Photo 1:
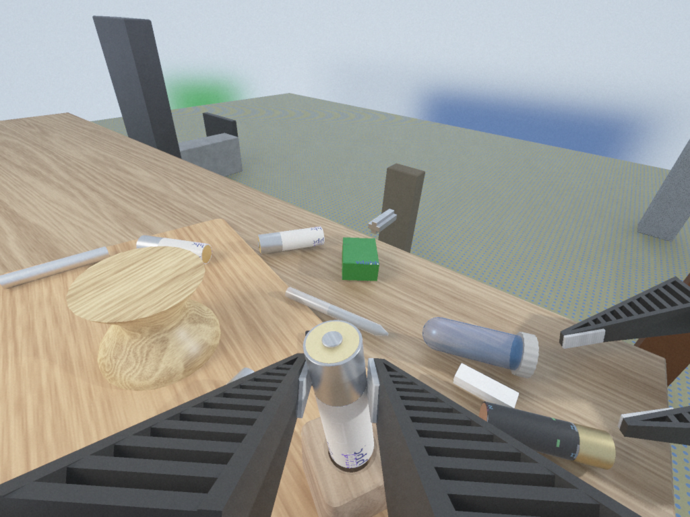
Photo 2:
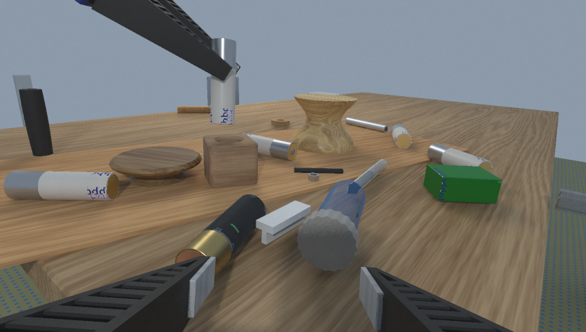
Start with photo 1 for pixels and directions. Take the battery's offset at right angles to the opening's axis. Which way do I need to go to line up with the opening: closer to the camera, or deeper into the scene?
Deeper into the scene.

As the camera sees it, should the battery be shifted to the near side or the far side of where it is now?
the far side

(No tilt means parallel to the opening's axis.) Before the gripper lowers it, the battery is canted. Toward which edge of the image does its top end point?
Left

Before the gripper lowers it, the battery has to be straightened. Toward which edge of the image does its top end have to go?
Right
